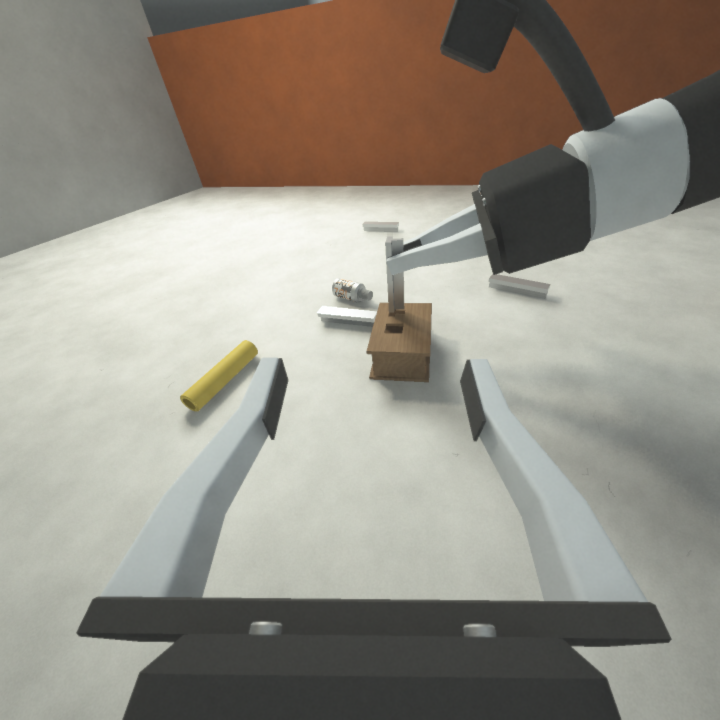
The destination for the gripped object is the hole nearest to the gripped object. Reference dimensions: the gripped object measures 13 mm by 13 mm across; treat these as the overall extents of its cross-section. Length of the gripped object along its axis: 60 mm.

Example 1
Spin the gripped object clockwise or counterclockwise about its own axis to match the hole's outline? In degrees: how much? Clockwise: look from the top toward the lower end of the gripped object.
Unclear from this view: probably between 9° clockwise and 21° counterclockwise. I'd look again from closer, or from another side.
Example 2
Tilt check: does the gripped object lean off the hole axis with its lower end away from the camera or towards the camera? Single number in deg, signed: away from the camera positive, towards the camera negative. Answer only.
0
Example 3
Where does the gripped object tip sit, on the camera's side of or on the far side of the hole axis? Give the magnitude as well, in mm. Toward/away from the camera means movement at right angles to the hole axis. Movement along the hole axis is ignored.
0 mm
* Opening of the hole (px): [397, 312]
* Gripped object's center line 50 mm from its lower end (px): [395, 252]
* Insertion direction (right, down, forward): [0.08, 0.76, 0.65]
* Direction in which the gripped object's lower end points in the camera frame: [0.08, 0.75, 0.65]
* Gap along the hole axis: 4 mm
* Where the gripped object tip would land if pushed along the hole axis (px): [397, 312]
